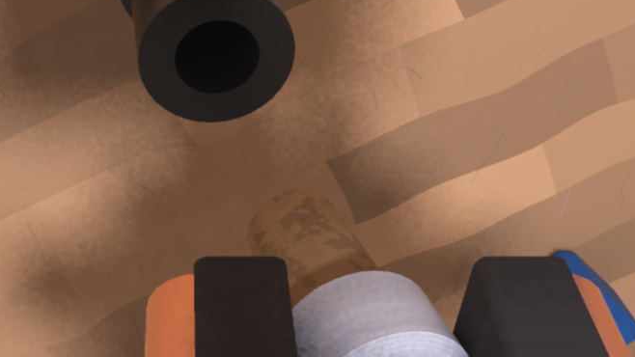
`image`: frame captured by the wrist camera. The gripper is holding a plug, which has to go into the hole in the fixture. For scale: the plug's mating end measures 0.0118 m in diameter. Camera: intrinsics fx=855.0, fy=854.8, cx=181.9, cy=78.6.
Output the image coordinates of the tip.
(292, 229)
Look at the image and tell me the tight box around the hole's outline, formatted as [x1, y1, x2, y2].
[174, 20, 259, 93]
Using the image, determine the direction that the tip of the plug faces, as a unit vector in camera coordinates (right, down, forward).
[-0.22, -0.45, 0.87]
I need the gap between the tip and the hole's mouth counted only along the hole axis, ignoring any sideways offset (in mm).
32
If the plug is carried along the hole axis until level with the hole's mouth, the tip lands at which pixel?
(246, 80)
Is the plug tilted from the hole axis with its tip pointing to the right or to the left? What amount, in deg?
8° left
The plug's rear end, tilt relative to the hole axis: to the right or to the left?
Right
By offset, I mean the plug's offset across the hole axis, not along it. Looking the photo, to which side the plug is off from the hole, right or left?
Right
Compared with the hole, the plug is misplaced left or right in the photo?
Right
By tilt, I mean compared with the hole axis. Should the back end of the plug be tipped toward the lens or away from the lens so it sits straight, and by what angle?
Away from the lens, 3°
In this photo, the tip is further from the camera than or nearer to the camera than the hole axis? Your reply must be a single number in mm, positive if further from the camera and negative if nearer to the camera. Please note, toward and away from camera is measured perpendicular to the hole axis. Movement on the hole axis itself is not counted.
5
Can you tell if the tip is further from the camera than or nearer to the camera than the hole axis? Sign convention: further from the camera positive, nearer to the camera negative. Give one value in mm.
5
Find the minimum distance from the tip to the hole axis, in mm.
6
